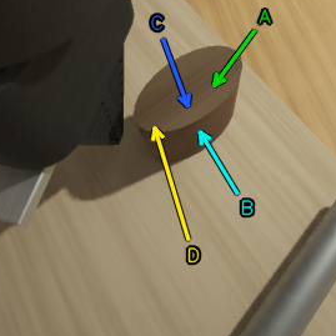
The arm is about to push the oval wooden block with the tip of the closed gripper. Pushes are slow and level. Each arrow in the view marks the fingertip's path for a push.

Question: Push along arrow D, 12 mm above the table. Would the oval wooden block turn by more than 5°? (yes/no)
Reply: yes
